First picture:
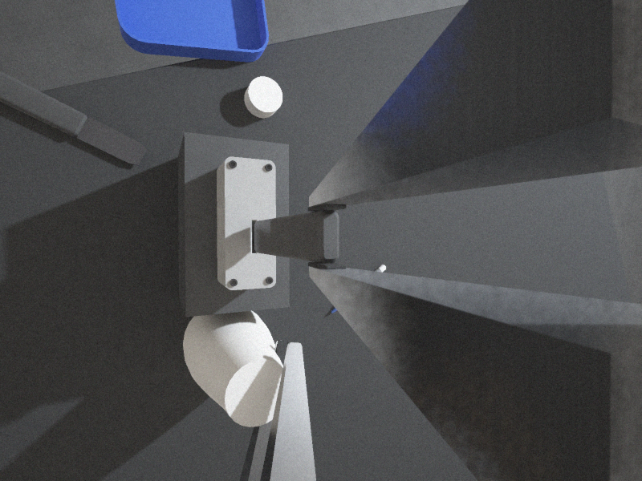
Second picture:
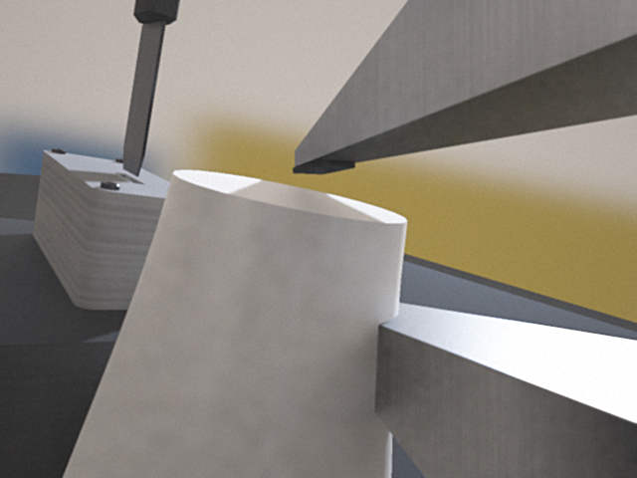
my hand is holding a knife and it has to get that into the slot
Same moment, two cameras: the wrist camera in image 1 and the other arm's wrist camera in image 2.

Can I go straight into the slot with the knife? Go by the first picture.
Yes. It's lined up and straight, so guide it straight in.
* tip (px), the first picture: (254,236)
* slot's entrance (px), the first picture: (254,236)
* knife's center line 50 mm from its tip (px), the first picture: (276,236)
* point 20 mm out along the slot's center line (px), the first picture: (261,236)
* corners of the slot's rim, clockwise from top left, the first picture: (251,220), (255,220), (256,253), (252,253)
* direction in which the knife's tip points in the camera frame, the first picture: [-0.43, -0.01, 0.90]
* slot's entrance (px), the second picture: (129,178)
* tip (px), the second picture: (130,172)
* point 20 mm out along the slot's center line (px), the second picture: (138,121)
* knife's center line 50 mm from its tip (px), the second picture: (152,28)
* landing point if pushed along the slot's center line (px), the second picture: (129,178)
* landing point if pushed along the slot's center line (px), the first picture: (254,236)
